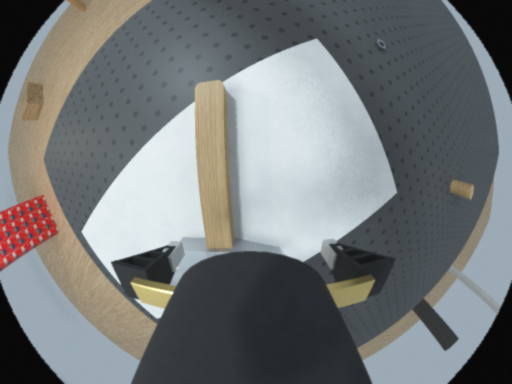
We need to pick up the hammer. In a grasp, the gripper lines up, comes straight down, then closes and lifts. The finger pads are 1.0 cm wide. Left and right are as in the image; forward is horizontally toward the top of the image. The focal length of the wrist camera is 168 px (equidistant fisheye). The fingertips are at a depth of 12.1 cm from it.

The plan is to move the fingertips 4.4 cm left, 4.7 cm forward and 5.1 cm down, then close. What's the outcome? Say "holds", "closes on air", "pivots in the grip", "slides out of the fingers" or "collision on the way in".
pivots in the grip

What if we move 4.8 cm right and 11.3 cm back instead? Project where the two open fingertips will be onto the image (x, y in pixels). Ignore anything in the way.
[247, 328] and [337, 317]

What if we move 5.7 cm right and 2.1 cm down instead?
[255, 238] and [363, 229]

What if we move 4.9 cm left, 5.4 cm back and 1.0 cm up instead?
[149, 292] and [259, 304]

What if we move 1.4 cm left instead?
[169, 247] and [305, 248]

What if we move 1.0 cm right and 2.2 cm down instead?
[202, 236] and [322, 233]

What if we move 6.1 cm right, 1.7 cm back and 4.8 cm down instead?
[259, 240] and [351, 233]
